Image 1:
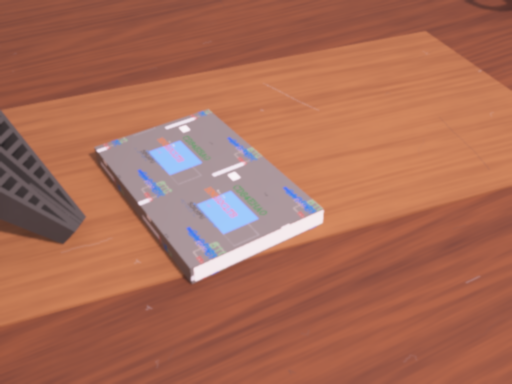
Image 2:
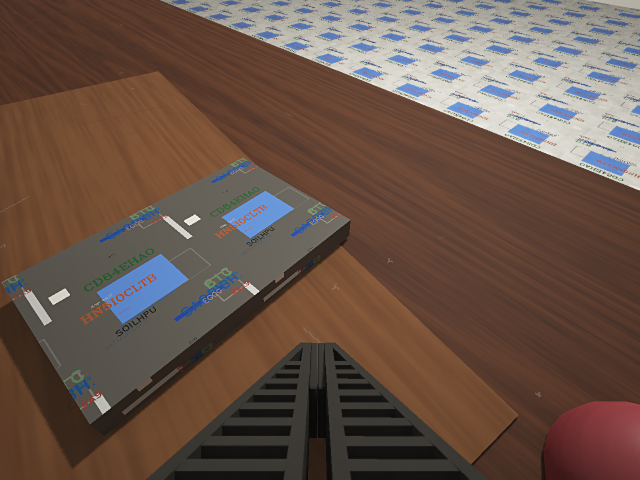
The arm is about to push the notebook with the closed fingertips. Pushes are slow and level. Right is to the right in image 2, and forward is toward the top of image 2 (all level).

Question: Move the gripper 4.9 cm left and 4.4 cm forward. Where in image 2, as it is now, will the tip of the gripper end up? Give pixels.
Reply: (215, 275)

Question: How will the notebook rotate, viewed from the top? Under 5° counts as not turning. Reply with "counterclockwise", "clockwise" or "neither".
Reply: neither

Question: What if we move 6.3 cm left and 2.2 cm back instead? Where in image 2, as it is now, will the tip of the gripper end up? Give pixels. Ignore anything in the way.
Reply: (139, 421)

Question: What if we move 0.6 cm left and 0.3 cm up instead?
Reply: (303, 358)
